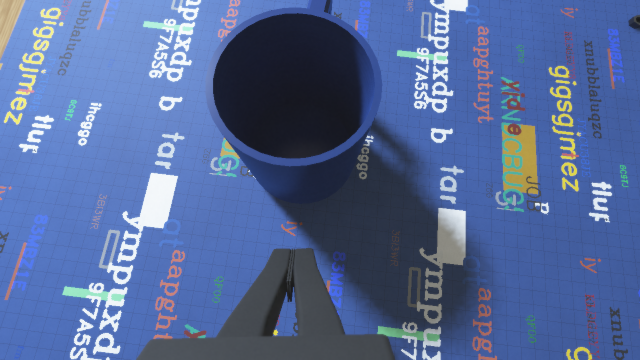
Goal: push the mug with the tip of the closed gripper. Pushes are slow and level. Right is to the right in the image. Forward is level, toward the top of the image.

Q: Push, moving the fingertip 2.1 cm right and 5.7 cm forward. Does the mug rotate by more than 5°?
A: Yes.
